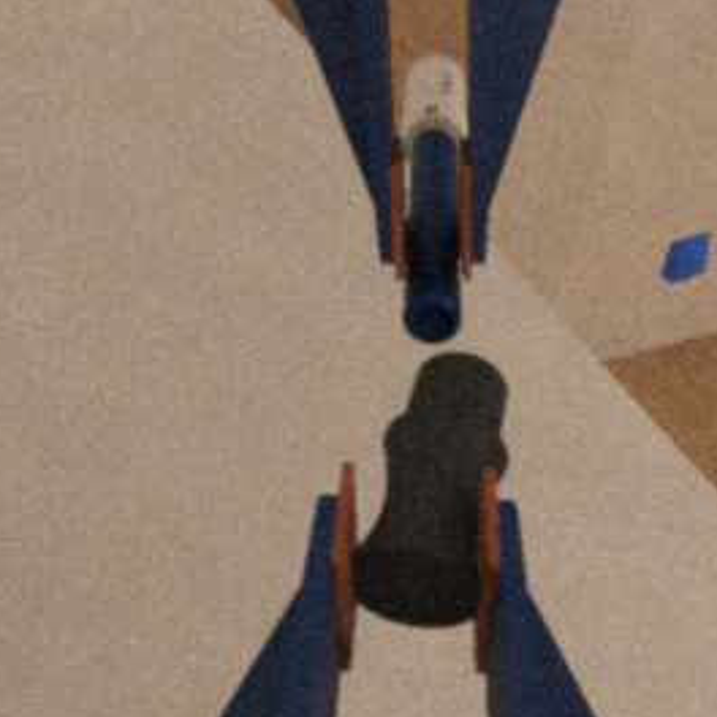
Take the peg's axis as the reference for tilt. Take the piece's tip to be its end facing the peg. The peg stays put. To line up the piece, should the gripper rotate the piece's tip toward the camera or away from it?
Rotate the tip 3° away from the camera.
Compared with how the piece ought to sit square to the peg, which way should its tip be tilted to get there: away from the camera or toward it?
Away from the camera
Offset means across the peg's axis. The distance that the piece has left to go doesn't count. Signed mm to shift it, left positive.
5 mm
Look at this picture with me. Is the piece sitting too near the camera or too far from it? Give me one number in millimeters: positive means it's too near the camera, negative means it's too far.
-5 mm
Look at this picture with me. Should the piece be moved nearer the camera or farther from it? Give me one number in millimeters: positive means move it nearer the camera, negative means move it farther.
+5 mm
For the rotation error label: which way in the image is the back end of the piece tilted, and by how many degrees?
Left, 10°
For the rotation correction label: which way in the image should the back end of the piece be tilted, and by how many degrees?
Right, 10°
